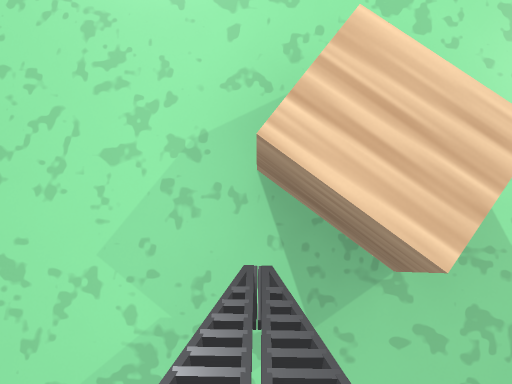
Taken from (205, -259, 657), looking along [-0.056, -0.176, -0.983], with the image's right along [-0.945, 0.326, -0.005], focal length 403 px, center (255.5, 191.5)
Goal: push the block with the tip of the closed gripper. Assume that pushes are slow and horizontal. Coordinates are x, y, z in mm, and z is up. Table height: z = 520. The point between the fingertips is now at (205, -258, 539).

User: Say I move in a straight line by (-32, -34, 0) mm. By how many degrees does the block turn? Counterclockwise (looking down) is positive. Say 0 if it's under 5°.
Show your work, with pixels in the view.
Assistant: The push goes from (257, 270) to (321, 129).
In the view, it goes mostly up.
The center of mass is at (378, 151).
The push's line passes left of the center of mass.
Pushing up, left of the center of mass, turns it clockwise.
Answer: -25

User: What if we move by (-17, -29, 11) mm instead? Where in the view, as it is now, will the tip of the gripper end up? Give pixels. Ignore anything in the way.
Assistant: (282, 147)

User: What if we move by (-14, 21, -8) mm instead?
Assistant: (325, 322)

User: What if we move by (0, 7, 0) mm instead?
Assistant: (265, 292)
